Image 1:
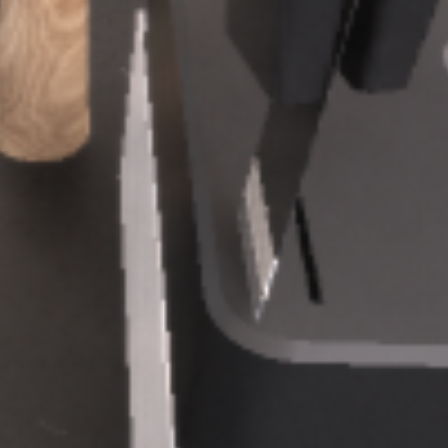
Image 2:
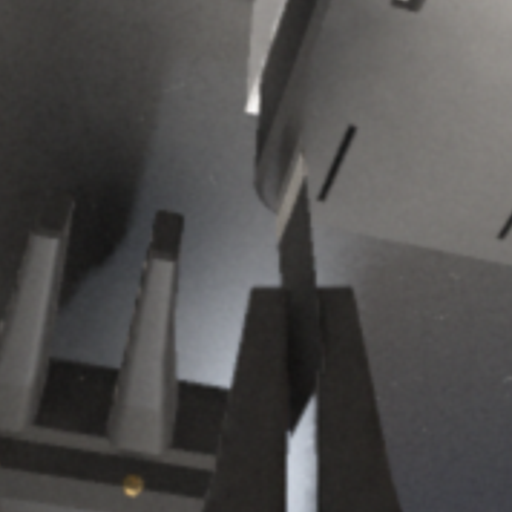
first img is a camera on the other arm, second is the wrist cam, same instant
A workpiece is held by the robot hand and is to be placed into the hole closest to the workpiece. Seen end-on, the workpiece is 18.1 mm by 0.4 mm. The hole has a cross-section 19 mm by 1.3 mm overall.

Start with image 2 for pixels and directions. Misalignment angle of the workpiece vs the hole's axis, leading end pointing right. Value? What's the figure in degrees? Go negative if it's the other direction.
-4

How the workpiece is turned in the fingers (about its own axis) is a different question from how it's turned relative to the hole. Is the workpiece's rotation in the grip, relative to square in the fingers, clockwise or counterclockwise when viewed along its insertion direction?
Clockwise

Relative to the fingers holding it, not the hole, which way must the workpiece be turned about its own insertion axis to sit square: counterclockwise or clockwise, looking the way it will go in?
Counterclockwise

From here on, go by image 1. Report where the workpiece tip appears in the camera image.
x=247, y=266

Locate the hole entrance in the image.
x=306, y=246

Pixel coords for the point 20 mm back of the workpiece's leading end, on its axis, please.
x=285, y=139

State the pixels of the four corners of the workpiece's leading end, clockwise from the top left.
x=238, y=217, x=241, y=218, x=257, y=318, x=254, y=318

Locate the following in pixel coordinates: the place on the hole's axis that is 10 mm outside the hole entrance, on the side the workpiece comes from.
x=321, y=186

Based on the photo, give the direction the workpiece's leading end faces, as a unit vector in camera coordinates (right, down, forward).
[-0.10, 0.71, 0.70]

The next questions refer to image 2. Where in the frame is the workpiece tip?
x=288, y=172

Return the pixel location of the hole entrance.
x=336, y=164

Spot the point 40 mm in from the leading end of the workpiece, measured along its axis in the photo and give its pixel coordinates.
x=303, y=355

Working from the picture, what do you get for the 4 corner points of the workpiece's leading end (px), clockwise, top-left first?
x=299, y=137, x=302, y=137, x=277, y=204, x=275, y=204

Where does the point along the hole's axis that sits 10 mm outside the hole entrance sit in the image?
x=338, y=203

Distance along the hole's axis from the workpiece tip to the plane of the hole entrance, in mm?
0.2 mm

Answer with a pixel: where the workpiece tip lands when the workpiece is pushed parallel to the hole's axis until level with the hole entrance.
x=288, y=171

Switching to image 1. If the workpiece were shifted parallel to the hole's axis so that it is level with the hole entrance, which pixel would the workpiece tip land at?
x=247, y=267

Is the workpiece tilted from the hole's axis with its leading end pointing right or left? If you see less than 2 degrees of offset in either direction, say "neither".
left

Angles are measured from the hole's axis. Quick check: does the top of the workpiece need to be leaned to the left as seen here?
Yes.
